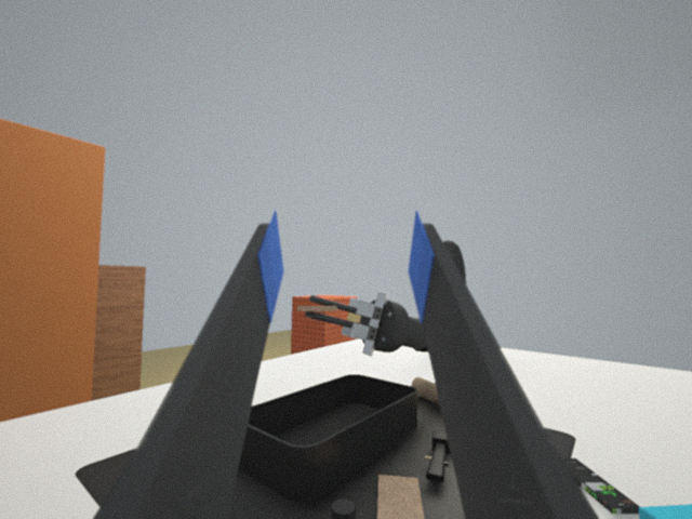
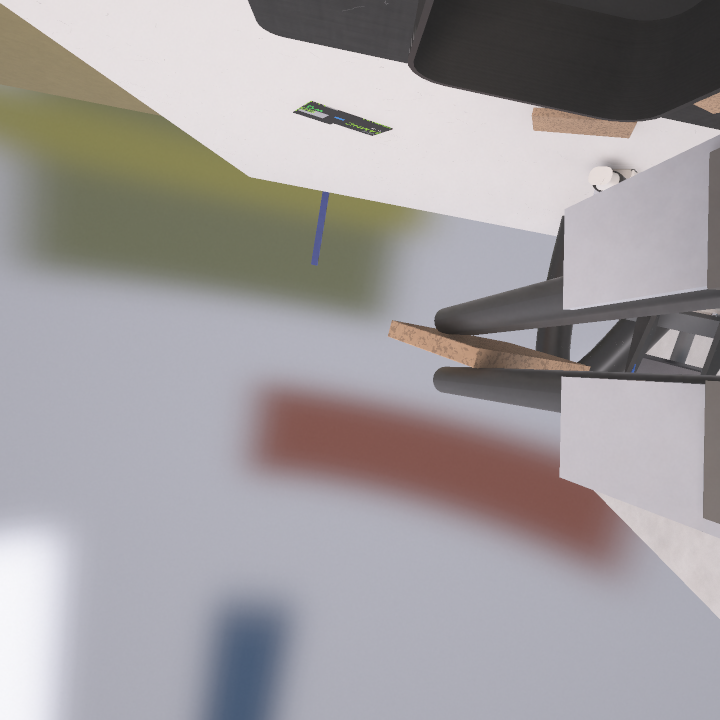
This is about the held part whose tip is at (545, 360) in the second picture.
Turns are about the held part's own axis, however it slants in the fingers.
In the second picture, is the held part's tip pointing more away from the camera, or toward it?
away
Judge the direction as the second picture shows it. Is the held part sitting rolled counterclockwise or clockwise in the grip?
clockwise
